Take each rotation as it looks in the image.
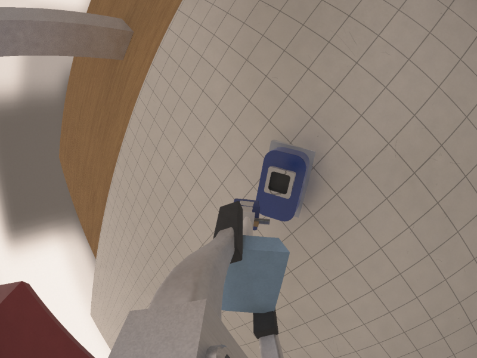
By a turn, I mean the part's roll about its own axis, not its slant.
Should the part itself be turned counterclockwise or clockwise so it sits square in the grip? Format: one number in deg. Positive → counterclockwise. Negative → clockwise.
26

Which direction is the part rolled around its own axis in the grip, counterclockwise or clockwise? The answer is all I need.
clockwise

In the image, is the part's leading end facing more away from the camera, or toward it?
away
